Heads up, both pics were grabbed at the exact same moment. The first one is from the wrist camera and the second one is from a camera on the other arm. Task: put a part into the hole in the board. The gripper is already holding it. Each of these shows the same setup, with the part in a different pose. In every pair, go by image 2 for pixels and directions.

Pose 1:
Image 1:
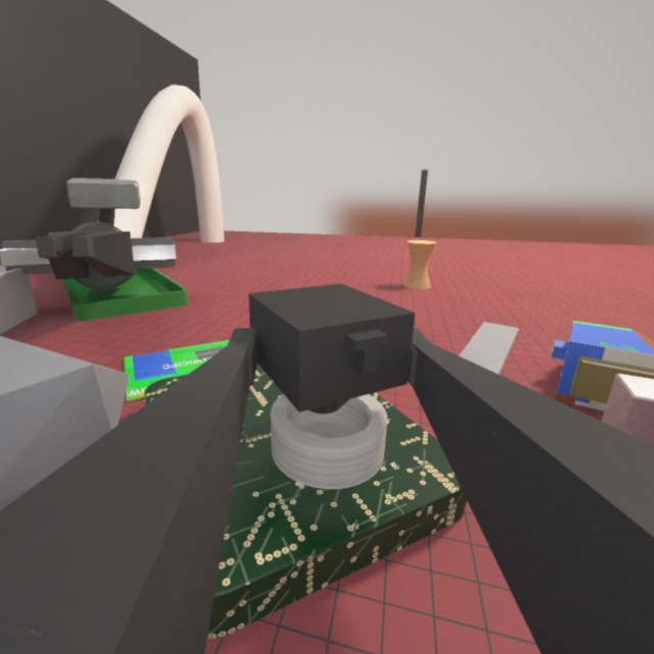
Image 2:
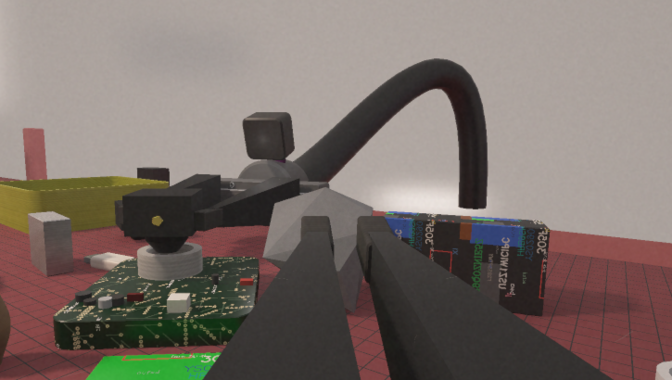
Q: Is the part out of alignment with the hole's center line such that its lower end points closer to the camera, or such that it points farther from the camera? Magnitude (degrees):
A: 0°
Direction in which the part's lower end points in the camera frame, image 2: [-0.01, 0.99, 0.13]

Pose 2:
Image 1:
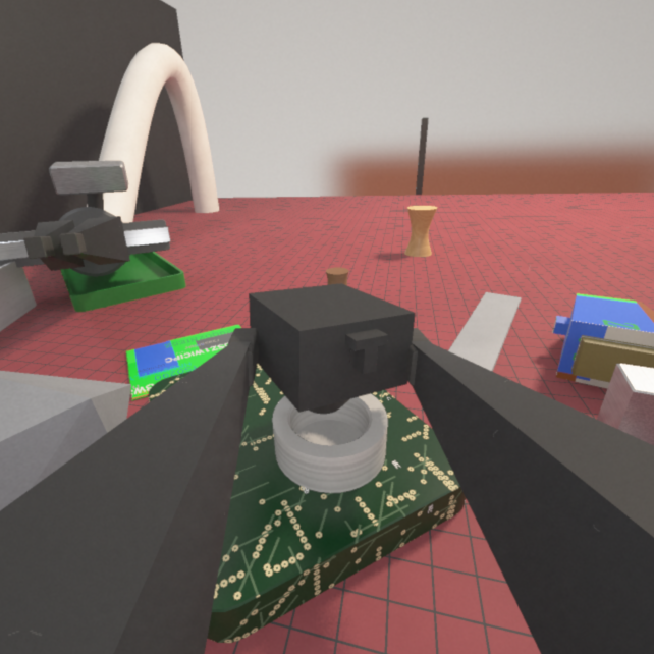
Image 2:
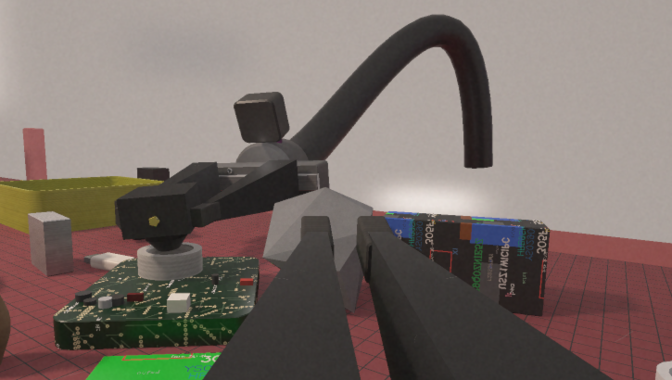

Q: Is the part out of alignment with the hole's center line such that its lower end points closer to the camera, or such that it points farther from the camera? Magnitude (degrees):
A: Farther, 3°
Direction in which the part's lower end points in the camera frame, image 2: [0.07, 0.97, 0.22]

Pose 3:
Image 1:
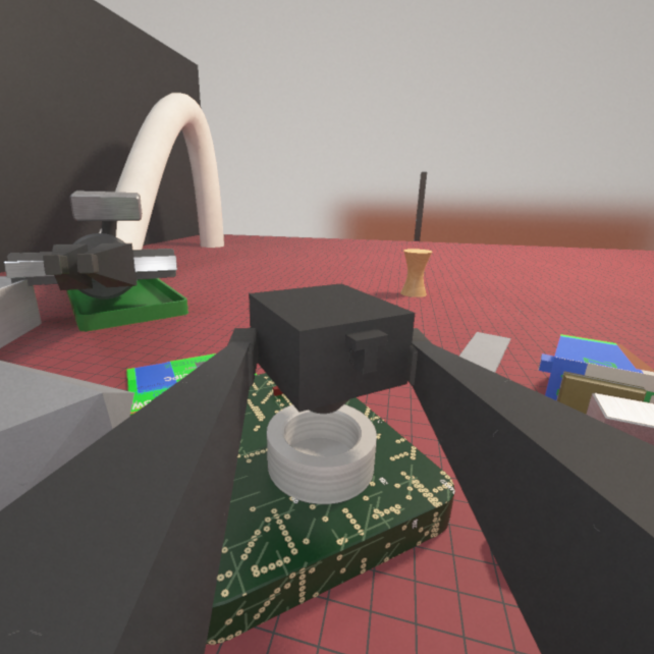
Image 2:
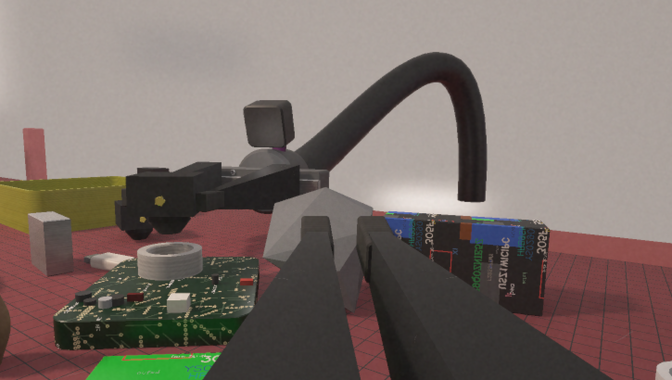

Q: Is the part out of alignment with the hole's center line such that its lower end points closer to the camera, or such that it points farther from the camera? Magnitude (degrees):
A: 0°
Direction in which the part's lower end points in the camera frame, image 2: [-0.01, 0.99, 0.13]

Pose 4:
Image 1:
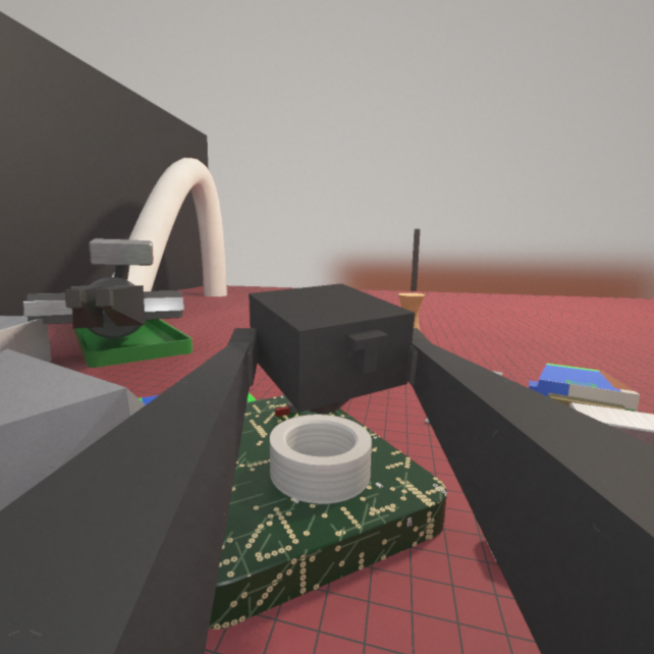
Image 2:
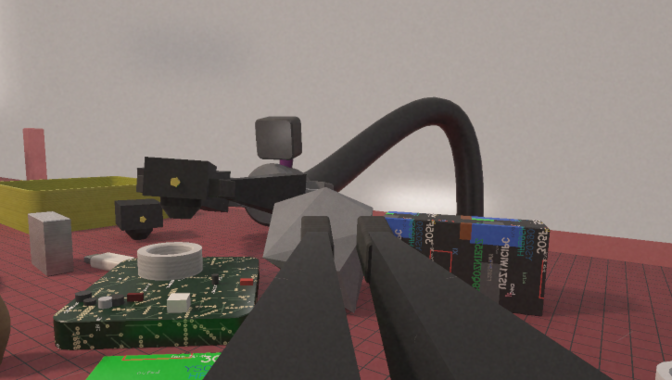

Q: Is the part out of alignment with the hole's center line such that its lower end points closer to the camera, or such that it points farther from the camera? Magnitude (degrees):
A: Closer, 7°
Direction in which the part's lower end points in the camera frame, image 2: [-0.06, 1.00, 0.00]
